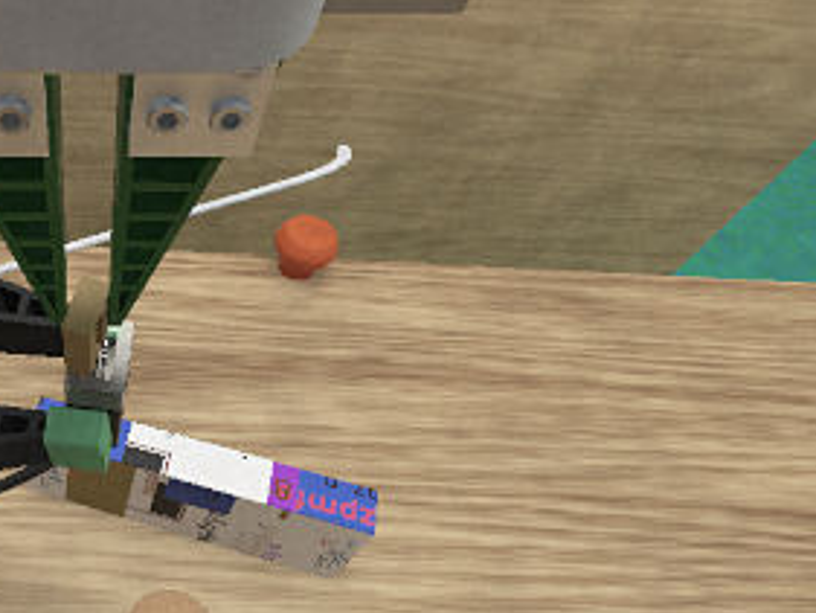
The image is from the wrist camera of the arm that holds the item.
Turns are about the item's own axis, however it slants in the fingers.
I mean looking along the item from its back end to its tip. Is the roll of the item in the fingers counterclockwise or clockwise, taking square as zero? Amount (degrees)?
clockwise, 18 degrees
